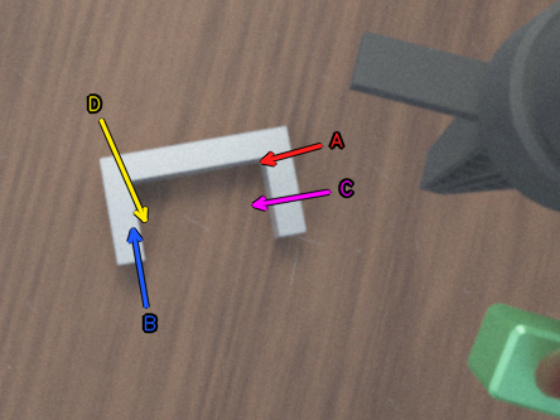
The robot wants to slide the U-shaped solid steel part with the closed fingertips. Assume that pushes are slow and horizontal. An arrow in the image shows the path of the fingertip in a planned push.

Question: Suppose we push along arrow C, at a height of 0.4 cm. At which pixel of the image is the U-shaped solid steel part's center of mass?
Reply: [198, 181]

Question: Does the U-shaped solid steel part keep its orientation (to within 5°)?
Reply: No.
